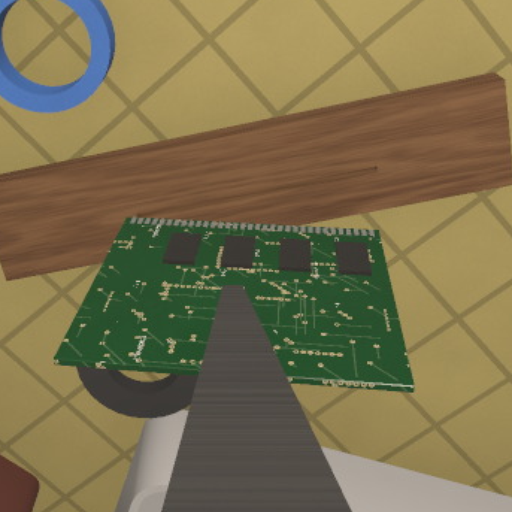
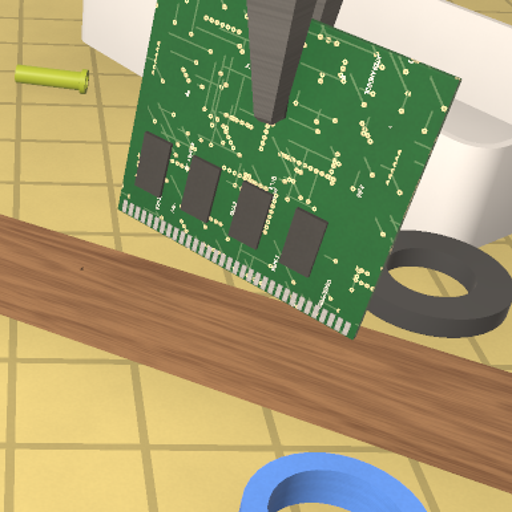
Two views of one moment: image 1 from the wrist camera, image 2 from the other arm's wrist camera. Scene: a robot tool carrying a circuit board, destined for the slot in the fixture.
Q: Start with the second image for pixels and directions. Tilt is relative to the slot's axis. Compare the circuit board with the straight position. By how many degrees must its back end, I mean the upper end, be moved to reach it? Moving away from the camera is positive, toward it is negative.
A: +2°
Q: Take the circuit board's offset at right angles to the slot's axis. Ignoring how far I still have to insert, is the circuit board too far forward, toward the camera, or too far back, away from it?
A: It's too far back.
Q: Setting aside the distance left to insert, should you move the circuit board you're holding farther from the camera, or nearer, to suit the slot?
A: Nearer
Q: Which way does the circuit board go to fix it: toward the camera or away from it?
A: Toward the camera, 4.3 mm.
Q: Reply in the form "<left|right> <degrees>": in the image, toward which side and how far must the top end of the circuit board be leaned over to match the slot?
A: left 5
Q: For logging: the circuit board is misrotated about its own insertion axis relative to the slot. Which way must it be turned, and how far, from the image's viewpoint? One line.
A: counterclockwise 13 degrees
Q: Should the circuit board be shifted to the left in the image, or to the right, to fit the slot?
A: It should be shifted to the left.
